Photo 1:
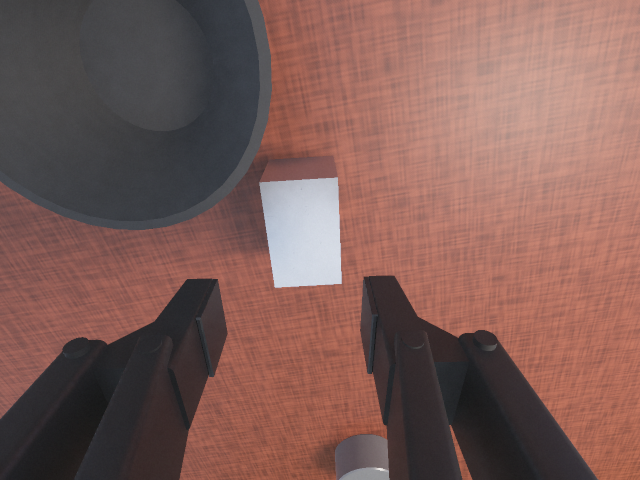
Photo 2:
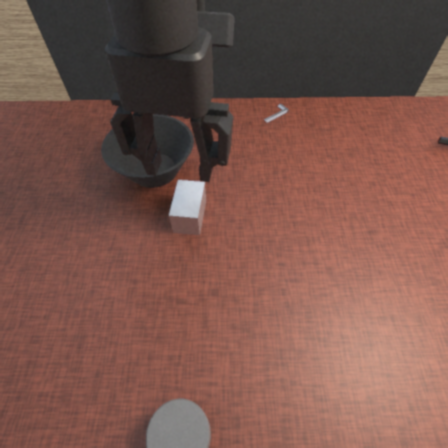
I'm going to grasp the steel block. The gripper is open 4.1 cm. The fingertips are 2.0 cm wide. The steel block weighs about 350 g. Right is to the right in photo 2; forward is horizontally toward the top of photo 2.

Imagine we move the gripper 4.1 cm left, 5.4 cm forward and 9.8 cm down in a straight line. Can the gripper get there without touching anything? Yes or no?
No
